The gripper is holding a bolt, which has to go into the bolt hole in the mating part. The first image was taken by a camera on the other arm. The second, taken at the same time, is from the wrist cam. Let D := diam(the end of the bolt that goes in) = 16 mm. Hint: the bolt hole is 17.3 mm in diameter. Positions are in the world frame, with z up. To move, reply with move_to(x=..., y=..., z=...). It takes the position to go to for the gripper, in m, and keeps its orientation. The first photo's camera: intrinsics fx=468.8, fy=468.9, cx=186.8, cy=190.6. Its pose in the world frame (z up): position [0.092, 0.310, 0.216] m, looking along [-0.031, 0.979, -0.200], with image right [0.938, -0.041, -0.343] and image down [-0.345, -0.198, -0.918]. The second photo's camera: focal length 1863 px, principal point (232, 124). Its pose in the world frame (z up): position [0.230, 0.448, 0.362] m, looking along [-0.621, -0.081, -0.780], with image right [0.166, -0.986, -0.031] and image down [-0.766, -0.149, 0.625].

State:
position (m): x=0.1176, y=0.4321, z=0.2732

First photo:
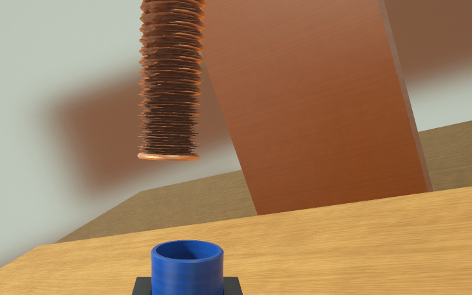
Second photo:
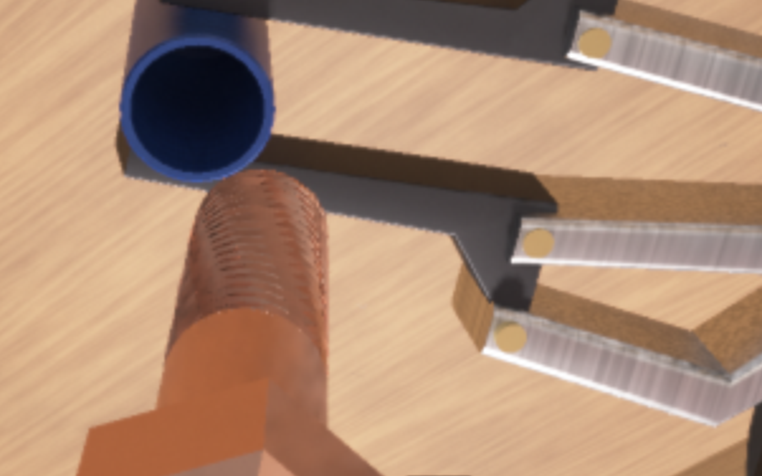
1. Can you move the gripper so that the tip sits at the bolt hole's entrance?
move_to(x=0.1132, y=0.4400, z=0.2469)
